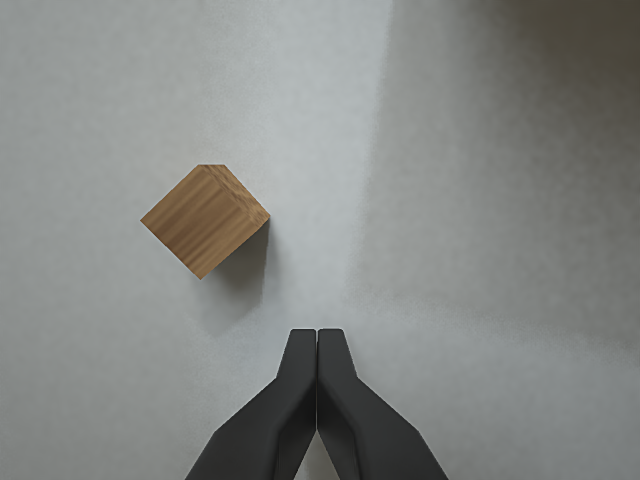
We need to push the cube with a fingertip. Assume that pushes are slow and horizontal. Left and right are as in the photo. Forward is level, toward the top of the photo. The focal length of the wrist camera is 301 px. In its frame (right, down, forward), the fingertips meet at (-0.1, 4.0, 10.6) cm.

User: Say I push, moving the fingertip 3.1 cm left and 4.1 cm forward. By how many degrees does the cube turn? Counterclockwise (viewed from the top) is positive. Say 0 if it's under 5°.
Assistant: -40
